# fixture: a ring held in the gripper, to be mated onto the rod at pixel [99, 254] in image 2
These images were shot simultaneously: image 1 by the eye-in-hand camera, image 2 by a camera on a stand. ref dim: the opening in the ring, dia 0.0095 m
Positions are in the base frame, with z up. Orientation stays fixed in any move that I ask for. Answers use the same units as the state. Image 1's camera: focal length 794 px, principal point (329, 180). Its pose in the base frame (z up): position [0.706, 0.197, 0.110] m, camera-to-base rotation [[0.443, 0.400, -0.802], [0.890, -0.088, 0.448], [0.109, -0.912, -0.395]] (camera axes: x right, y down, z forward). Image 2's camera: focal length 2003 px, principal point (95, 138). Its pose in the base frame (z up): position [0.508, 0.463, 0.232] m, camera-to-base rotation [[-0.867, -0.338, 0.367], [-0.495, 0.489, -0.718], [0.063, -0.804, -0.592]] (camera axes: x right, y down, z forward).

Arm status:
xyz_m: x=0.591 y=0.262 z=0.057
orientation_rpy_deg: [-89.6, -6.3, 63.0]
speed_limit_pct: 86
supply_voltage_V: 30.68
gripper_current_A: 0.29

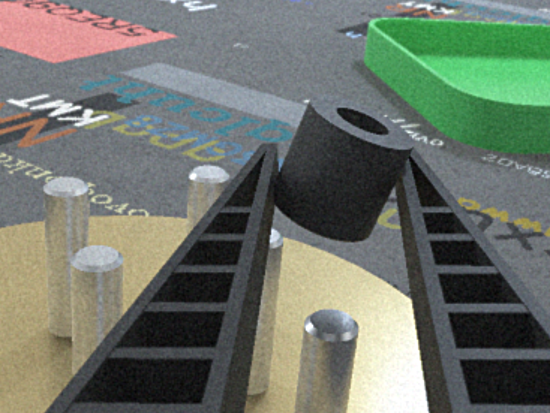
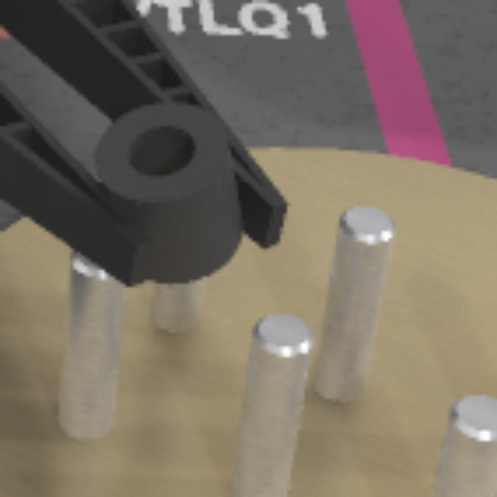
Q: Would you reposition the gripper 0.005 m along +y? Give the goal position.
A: x=0.591 y=0.267 z=0.057

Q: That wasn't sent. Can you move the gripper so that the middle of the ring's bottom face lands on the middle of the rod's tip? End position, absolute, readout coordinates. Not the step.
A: x=0.605 y=0.259 z=0.045
